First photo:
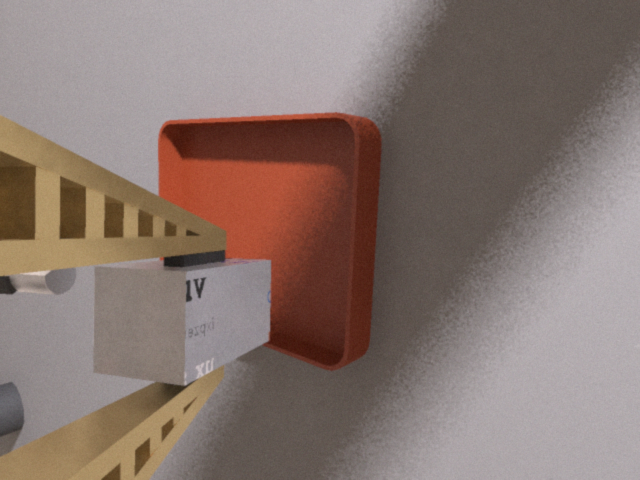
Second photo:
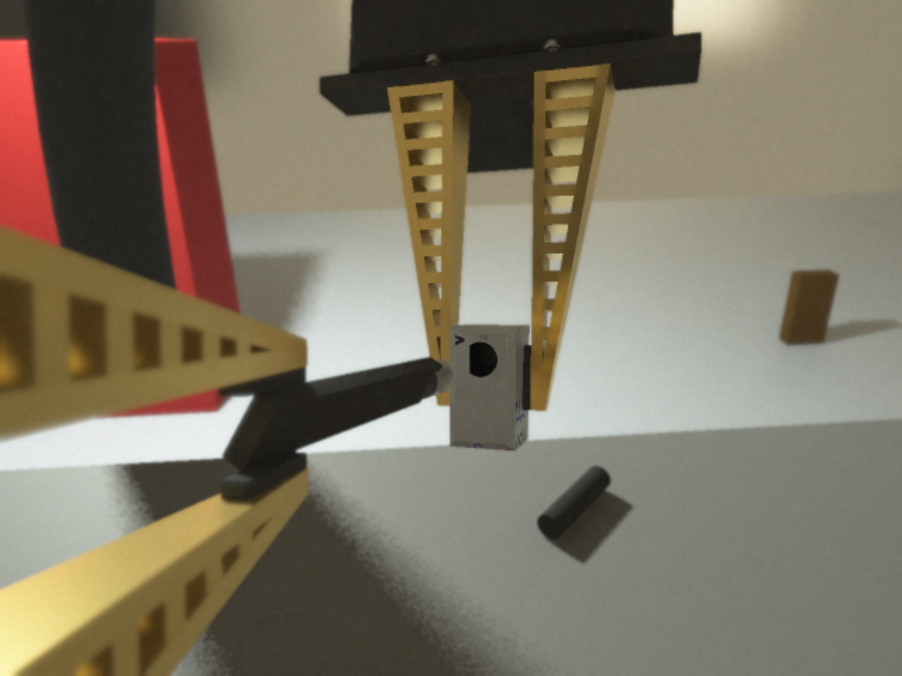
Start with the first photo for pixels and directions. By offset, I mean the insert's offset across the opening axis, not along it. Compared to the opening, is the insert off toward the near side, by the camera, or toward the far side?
Toward the far side, 1.9 mm.
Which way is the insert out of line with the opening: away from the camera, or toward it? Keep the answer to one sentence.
It is out of line away from the camera.
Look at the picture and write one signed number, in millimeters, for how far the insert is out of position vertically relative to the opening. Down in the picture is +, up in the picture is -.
-6.1 mm
